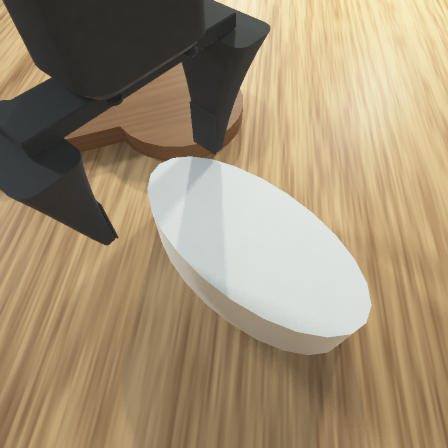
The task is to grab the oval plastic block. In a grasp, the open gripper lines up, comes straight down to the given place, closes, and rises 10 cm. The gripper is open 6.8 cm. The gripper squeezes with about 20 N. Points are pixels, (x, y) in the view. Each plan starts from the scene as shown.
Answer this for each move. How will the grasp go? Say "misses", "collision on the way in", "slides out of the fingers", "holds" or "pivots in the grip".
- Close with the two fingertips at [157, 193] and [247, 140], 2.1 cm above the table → collision on the way in
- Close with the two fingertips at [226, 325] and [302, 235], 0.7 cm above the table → holds
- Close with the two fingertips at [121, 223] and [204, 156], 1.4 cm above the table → slides out of the fingers
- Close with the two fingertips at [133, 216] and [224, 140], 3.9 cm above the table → misses
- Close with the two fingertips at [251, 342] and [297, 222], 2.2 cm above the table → collision on the way in
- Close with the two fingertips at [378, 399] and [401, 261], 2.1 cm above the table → misses
